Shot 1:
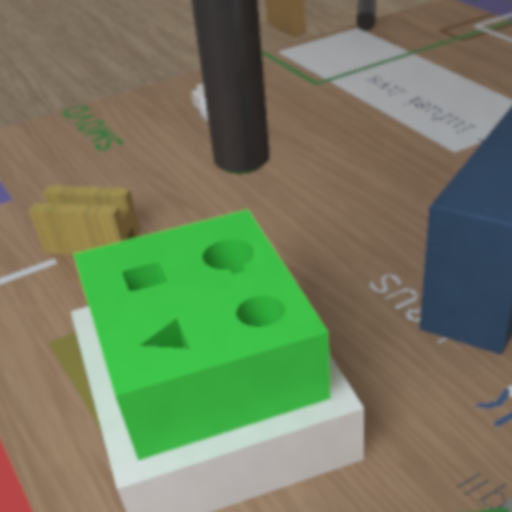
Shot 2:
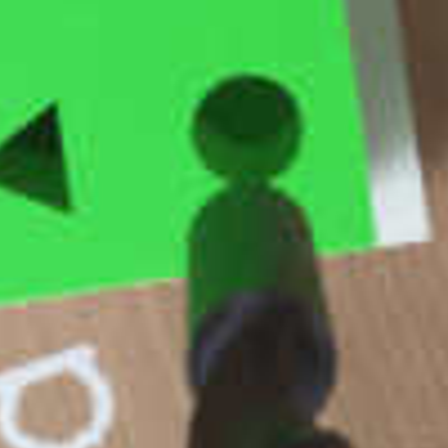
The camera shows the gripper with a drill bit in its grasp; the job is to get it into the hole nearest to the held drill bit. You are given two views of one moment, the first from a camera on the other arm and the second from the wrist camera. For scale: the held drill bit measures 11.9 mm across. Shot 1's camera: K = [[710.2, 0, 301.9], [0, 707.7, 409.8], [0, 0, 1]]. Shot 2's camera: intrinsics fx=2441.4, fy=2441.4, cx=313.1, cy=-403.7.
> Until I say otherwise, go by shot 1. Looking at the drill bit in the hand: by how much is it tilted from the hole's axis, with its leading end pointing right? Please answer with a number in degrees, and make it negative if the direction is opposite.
-1
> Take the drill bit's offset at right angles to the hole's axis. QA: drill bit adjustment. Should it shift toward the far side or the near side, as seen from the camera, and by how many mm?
Far side, 1.4 mm
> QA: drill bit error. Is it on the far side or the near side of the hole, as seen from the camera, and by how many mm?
Near side, 1.4 mm
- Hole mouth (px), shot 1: (260, 310)
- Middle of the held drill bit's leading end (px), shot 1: (242, 163)
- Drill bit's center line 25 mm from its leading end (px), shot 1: (228, 35)
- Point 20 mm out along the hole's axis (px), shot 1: (251, 243)
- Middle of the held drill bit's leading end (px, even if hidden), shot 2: (250, 242)
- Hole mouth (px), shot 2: (247, 130)
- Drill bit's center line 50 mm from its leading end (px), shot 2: (267, 420)
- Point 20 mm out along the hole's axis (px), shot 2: (248, 174)
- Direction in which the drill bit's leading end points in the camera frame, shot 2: [-0.05, 0.01, 1.00]
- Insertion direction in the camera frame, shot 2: [-0.03, 0.00, 1.00]
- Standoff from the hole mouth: 40.7 mm
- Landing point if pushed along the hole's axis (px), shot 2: (247, 142)
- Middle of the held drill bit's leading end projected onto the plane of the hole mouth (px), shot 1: (261, 314)
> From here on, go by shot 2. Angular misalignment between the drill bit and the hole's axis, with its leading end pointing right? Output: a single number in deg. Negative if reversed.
-1
